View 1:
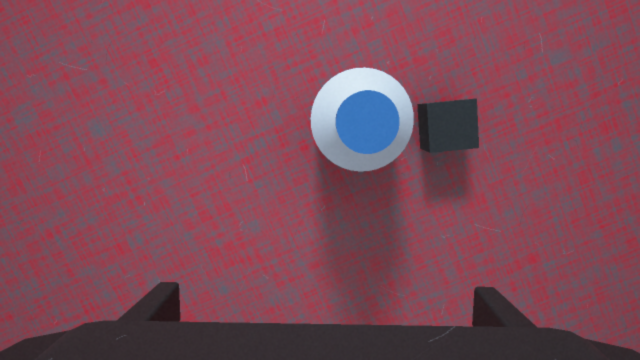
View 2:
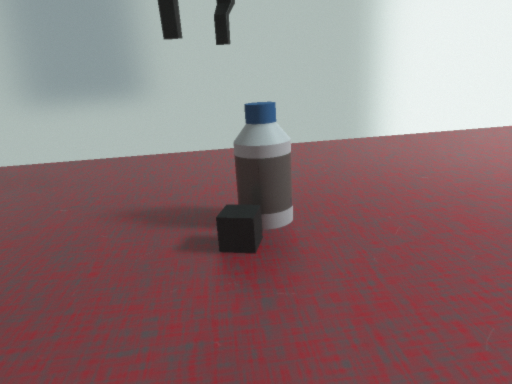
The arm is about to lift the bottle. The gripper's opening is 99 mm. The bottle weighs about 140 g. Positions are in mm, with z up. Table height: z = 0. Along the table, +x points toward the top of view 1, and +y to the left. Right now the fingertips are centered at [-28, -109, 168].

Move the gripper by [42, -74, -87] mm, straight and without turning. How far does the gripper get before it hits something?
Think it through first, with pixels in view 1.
Path of the gripper's tip: [325, 304] to [471, 154]
Height above the table: 168 mm to 81 mm
After 106 mm, a finger hits the bottle at [356, 151].
Answer: About 106 mm
